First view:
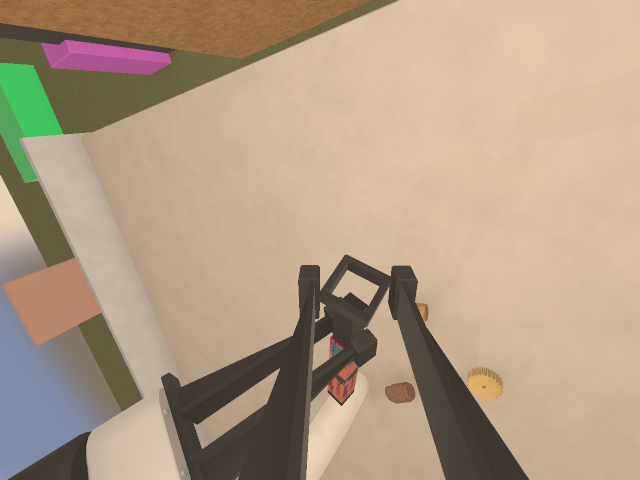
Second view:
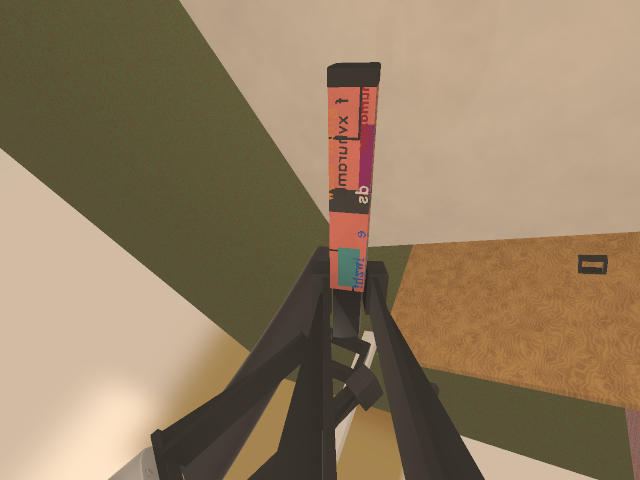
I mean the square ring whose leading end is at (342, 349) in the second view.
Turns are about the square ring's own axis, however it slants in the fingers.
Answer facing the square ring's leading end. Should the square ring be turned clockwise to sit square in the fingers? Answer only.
Yes
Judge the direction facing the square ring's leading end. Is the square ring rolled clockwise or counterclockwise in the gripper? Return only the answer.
Counterclockwise
